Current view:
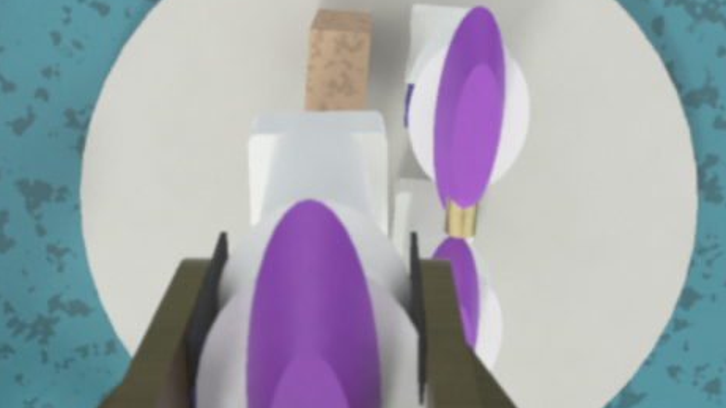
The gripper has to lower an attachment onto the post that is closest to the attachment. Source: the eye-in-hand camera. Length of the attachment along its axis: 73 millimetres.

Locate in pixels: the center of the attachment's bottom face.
[320, 187]
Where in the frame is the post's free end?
[337, 72]
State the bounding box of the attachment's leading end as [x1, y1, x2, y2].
[254, 110, 383, 260]
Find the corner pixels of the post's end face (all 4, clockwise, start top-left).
[309, 29], [370, 33], [363, 115], [304, 110]
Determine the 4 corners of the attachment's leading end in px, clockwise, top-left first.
[254, 112], [382, 110], [383, 258], [259, 260]
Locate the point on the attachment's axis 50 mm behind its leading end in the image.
[315, 349]
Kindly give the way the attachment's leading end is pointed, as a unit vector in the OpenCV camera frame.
[-0.02, -0.25, 0.97]
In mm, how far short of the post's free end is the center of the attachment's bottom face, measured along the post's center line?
Hard to tell from nearly end-on: probably 60 to 82 mm. A side view would help.
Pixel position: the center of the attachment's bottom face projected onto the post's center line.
[320, 158]
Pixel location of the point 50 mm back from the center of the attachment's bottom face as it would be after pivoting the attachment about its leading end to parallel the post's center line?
[293, 337]
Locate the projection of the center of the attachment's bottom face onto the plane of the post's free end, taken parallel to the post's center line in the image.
[336, 93]
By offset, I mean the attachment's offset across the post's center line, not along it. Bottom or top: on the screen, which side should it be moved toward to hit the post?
top
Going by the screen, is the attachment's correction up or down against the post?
The correction is up on the screen.
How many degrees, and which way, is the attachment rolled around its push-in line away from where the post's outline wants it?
5° counterclockwise.
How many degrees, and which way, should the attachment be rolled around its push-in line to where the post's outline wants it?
5° clockwise.
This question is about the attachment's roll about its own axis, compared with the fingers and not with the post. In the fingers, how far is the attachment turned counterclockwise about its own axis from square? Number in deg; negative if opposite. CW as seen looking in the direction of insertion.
0
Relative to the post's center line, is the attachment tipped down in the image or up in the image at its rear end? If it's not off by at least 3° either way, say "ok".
ok
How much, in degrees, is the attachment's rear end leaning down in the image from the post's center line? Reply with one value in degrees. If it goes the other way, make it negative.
+2
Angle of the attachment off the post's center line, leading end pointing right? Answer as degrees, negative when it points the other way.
-3
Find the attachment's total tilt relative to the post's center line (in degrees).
3°
